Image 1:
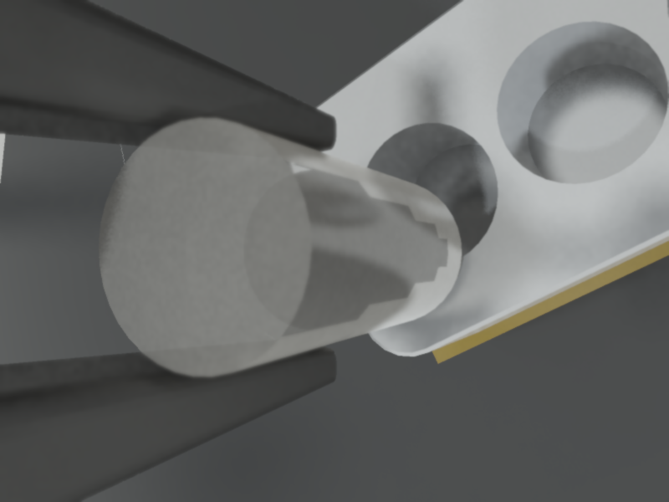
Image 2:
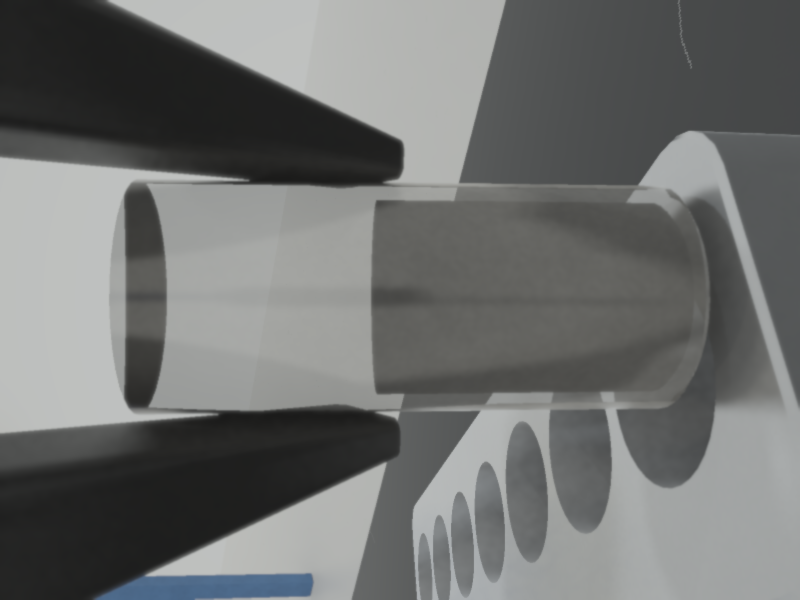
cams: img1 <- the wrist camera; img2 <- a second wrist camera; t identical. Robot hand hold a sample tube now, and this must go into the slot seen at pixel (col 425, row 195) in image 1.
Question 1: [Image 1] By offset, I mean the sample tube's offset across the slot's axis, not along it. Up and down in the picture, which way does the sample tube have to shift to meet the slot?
Up
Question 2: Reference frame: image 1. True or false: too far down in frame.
True
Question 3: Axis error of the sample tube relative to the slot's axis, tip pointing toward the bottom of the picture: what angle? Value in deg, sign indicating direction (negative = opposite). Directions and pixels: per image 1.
1
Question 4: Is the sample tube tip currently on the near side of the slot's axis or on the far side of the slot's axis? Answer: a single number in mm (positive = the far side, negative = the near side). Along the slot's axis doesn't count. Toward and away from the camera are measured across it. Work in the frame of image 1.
4.0
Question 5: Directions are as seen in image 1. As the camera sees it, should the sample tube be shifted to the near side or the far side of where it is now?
the near side
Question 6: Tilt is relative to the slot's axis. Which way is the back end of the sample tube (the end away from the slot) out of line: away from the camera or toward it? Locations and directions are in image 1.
Toward it
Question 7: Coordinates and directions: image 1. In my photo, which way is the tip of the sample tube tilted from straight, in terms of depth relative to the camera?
Away from the camera
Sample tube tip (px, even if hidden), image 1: (393, 251)
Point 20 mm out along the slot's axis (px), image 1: (380, 184)
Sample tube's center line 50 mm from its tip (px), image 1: (240, 248)
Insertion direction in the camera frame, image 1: [0.47, 0.01, 0.88]
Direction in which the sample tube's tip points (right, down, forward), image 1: [0.42, 0.01, 0.91]
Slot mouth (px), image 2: (657, 379)
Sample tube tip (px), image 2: (661, 297)
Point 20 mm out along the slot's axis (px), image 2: (497, 380)
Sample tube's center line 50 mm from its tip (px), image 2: (217, 296)
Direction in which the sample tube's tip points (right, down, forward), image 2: [1.00, 0.00, 0.09]
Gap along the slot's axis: 2.3 mm
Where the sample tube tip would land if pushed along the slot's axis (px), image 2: (680, 297)
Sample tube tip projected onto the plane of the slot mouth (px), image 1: (398, 251)
